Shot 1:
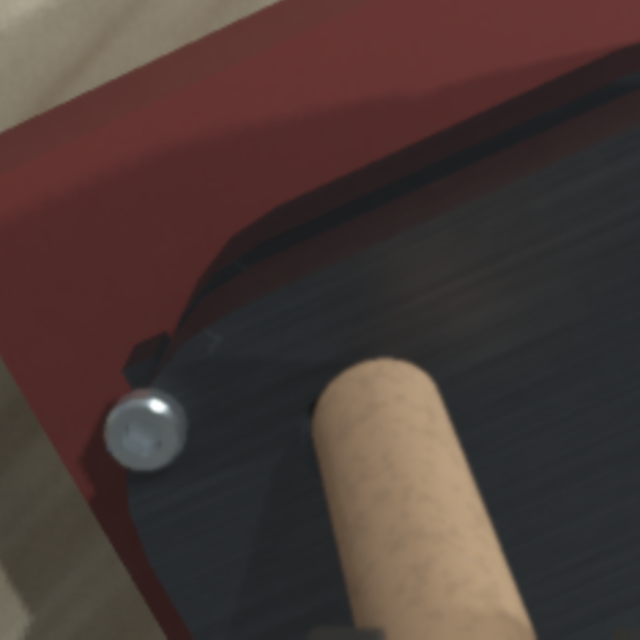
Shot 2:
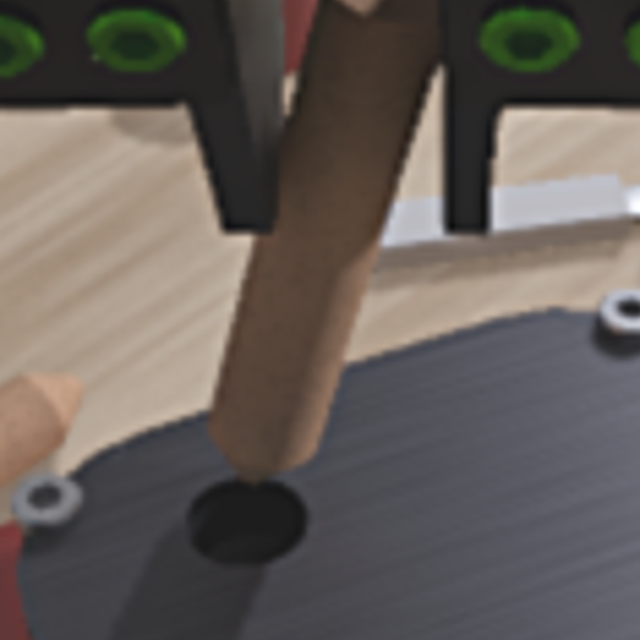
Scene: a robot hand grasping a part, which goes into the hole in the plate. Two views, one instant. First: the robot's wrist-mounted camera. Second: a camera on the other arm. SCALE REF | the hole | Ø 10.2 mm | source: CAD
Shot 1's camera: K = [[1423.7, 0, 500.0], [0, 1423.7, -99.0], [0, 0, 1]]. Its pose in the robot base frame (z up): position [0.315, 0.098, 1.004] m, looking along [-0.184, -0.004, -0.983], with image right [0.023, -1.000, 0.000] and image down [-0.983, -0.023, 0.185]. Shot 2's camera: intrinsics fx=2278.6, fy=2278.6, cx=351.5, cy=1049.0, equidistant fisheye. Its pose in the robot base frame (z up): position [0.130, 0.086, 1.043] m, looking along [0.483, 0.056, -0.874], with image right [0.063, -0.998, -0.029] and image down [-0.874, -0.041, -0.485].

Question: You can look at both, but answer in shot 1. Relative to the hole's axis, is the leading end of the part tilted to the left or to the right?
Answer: left
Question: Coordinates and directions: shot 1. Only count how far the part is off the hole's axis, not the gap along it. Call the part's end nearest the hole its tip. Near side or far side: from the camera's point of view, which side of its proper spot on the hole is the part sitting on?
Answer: Near side
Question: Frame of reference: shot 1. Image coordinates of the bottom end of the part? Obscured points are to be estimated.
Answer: [365, 379]
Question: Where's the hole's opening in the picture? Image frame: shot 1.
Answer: [367, 438]
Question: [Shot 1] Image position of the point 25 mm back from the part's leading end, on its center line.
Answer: [433, 598]
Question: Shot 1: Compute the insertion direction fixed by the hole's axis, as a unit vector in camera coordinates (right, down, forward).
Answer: [0.00, -0.18, 0.98]
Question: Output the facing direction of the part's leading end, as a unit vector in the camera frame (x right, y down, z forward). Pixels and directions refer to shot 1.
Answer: [-0.25, -0.19, 0.95]
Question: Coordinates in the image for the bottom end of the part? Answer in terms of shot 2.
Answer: [250, 472]
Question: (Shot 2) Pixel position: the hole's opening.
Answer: [246, 520]
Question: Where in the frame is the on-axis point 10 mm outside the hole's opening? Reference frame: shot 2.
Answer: [238, 435]
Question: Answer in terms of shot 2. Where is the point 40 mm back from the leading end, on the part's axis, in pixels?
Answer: [356, 106]
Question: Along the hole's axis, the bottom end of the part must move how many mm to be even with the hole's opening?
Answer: 0 mm
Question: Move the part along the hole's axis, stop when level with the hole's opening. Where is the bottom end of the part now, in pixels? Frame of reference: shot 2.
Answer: [250, 475]
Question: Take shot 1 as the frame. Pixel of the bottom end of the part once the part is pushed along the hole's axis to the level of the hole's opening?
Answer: [366, 376]
